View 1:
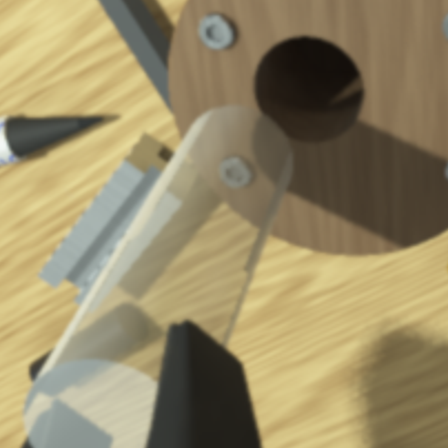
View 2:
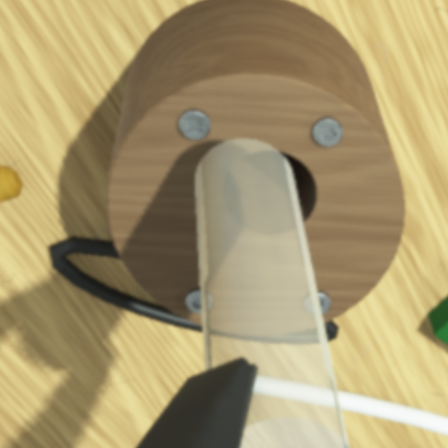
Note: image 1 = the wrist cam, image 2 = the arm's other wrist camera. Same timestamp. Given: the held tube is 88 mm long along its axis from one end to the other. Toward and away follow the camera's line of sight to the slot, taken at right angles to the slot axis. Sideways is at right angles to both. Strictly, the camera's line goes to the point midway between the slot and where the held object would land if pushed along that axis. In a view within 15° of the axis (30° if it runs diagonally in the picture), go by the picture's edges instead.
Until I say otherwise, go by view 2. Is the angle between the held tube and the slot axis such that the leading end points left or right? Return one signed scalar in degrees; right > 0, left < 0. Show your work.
Leading end at (244, 181)
50 mm back along its center line: (262, 318)
If it were straight, that would be at (250, 312)
The difference has a component of 12.1 px right
At about 5.81 px/mm, that's 12.1 / 5.81 = 2.1 mm
Its back end leans asin(2.1 / 50) = 2° that way, so its leading end points left
Answer: -2
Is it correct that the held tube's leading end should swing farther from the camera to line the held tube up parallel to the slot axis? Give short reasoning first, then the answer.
Leading end at (244, 181)
50 mm back along its center line: (262, 318)
If it were straight, that would be at (250, 312)
The difference has a component of 7.2 px farther from the camera
At about 4.72 px/mm, that's 7.2 / 4.72 = 1.5 mm
Its back end leans asin(1.5 / 50) = 2° that way, so its leading end points closer to the camera
Answer: yes
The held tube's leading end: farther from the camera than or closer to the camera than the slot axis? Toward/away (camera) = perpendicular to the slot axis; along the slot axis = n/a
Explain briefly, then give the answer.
View 2: leading end at (244, 181), slot at (270, 193)
View 1: leading end at (239, 156), slot at (308, 90)
Let g be the gap along the axis, d the offset away from view 2's camera, and s the offset to the right in view 2
s ≈ -5.5 mm
In view 2 it looks -2.9 mm out along the axis: 0.46 g + 0.89 d + 0.02 s = -2.9
In view 1 it looks 16.3 mm out along the axis: 0.4 g - 0.47 d - 0.79 s = 16.3
Solving: g = 16.3 mm, d = -11.6 mm
Answer: closer
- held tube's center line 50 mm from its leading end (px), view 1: (177, 283)
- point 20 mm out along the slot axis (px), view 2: (274, 236)
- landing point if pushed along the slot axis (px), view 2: (243, 148)
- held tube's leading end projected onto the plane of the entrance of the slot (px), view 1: (256, 121)
